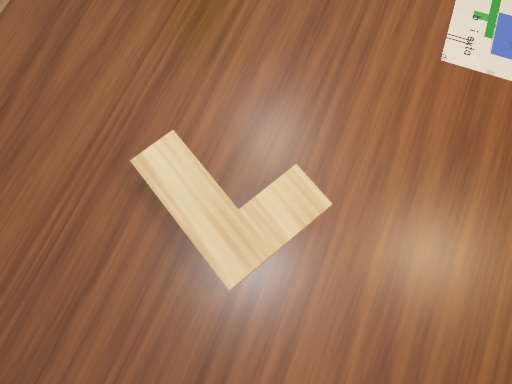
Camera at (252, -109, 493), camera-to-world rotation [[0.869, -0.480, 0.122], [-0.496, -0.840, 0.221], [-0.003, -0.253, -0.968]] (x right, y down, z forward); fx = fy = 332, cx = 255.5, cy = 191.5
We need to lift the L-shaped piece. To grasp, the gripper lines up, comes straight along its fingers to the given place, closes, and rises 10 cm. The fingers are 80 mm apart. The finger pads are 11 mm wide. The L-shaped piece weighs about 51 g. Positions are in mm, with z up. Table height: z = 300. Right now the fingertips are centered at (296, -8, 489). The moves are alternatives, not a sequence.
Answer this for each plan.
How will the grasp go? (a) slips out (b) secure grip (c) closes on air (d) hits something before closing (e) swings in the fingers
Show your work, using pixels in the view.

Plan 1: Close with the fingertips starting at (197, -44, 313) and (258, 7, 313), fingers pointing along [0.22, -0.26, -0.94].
Open fingertips: (109, 222) and (170, 100)
Their height above the table: 13 mm
Way in: clear.
The fingers overlap it by 9 mm from their tips.
They meet a corner or a slope.
That's too steep for friction to hold.
Answer: a

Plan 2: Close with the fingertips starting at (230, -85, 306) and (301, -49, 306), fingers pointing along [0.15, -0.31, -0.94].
Open fingertips: (200, 259) and (278, 147)
Their height above the table: 6 mm
Way in: clear.
The fingers overlap it by 20 mm from their tips.
Width at the pads: 40 mm
Once gripped, the pads press on it about 10° from head-on.
Weight: about 51 g
Center of mass: (228, 209)
The pads can hold that.
Answer: b
